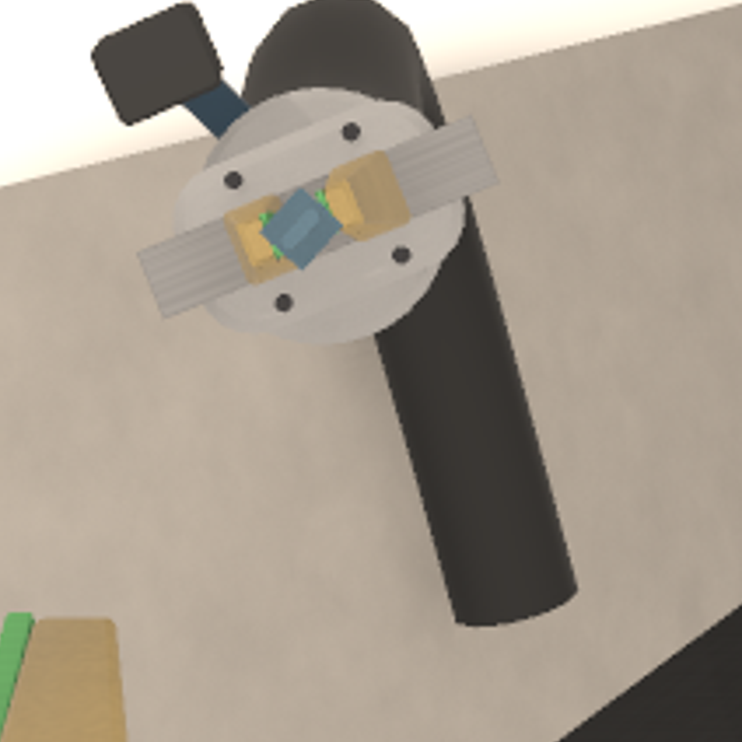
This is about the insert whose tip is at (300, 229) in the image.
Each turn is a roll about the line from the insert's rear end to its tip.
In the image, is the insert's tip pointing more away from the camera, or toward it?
toward
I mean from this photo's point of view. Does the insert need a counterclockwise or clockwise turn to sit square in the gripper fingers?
clockwise
